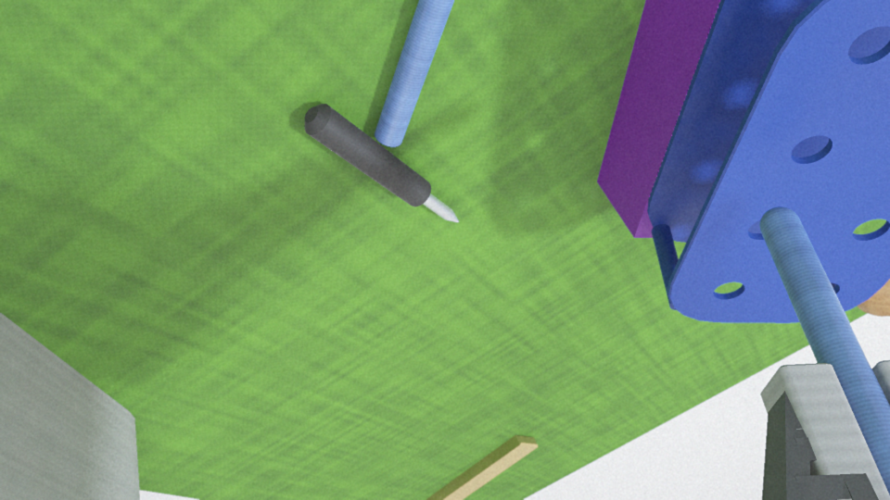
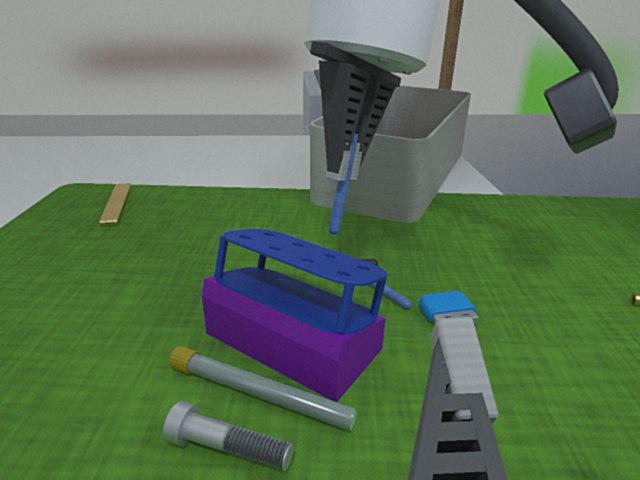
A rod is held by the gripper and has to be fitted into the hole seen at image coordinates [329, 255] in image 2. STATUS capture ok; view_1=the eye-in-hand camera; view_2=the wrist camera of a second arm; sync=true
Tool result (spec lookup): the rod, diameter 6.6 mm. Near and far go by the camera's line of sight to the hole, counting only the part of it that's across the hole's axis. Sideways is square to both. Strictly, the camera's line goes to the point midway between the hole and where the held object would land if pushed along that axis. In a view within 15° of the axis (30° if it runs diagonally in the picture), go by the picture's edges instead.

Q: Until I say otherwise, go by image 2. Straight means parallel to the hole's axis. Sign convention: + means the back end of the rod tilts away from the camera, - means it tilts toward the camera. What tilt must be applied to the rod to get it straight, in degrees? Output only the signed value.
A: +2.0
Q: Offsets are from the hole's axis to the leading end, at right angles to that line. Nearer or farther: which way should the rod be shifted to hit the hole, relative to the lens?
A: Nearer
